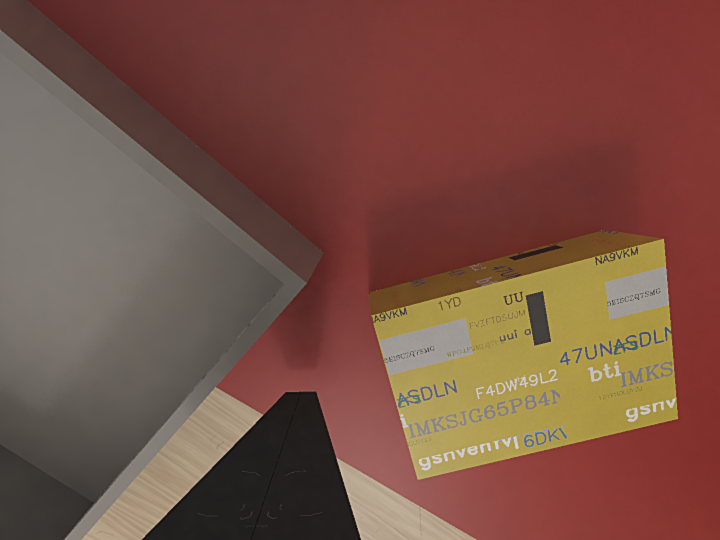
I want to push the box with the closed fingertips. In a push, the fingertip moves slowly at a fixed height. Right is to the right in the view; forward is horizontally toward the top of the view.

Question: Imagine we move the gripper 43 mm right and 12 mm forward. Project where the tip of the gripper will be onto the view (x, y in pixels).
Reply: [413, 372]

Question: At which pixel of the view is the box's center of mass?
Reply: [513, 351]

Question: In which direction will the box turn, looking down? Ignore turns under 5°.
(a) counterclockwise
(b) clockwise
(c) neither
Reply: c
